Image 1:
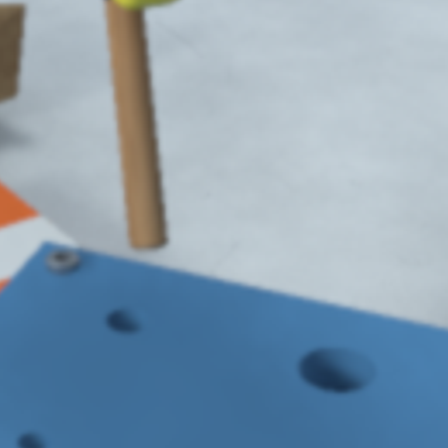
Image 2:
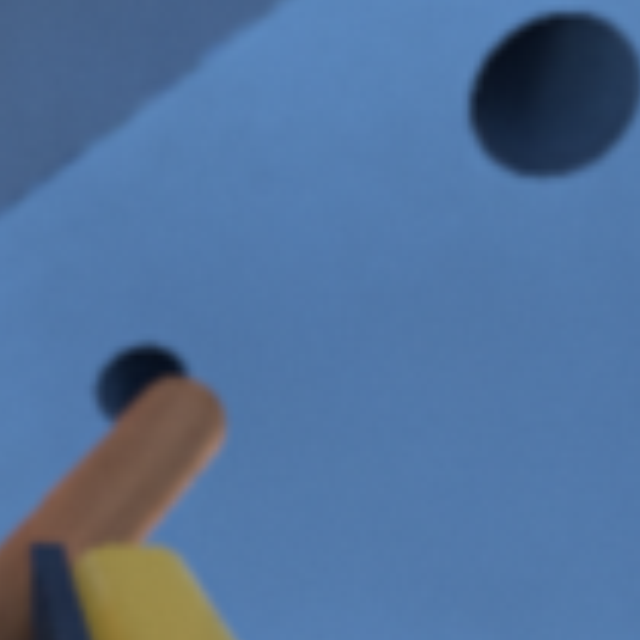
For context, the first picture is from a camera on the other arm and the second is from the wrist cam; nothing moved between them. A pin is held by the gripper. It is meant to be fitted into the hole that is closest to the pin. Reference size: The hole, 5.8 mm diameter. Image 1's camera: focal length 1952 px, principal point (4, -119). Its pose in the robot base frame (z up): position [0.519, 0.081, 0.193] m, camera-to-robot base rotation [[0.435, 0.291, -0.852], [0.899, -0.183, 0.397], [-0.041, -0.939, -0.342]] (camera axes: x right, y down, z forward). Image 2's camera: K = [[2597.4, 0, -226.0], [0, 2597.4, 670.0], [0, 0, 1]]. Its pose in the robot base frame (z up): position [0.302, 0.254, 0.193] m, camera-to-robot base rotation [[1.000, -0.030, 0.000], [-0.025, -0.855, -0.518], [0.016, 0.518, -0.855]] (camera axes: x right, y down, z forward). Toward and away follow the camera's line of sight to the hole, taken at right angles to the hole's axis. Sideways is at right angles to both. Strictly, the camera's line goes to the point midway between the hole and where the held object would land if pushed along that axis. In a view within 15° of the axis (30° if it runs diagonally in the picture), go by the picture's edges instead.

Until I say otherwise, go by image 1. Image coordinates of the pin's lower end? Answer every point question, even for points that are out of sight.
(149, 248)
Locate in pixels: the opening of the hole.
(127, 320)
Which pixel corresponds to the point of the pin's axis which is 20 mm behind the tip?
(133, 94)
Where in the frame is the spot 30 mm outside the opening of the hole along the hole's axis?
(123, 115)
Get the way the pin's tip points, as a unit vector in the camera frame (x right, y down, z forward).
[0.10, 0.99, -0.08]
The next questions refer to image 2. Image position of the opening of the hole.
(143, 388)
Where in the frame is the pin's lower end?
(184, 417)
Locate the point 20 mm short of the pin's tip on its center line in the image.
(80, 535)
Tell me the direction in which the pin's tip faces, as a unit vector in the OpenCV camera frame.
[0.39, -0.37, 0.84]
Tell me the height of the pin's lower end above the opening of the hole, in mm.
10.3
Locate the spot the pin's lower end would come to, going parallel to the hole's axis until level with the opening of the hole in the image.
(158, 342)
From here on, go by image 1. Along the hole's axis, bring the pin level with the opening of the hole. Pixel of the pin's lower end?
(150, 317)
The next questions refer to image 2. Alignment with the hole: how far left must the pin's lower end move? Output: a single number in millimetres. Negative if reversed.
1.7
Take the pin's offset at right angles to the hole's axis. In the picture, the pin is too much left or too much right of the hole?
Too much right
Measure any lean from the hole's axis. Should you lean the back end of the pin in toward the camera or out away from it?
away
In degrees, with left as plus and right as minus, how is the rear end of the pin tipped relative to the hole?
+20°
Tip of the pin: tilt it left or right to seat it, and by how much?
Left by 20°
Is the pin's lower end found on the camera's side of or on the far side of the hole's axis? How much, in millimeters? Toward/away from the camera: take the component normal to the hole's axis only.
2.6 mm to the camera's side
